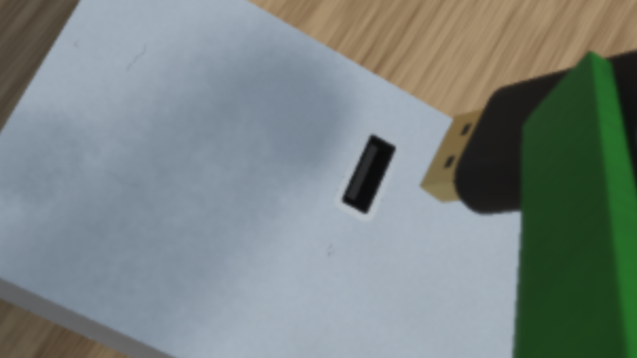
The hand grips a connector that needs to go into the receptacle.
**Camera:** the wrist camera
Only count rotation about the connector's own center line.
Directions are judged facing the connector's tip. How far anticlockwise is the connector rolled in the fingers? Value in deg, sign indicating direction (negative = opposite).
4
